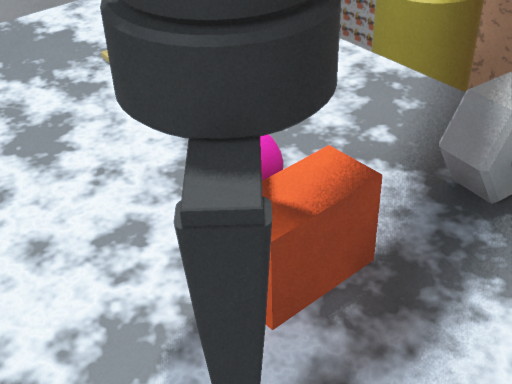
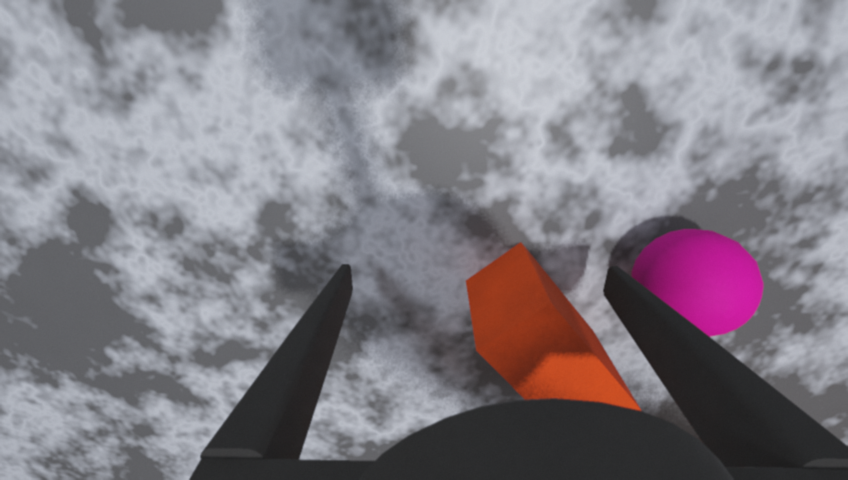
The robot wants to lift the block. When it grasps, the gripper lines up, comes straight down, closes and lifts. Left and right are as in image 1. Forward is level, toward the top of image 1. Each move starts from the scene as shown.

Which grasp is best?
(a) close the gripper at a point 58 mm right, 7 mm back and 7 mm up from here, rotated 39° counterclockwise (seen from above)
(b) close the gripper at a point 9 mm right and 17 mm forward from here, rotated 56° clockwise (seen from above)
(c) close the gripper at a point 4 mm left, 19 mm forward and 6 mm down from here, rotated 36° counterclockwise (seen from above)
(c)

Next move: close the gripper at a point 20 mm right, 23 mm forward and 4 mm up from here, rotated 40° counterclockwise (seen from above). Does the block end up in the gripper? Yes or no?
Yes

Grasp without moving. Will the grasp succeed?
No

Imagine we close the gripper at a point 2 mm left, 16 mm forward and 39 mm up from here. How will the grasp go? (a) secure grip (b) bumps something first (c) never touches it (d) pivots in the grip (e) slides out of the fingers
c
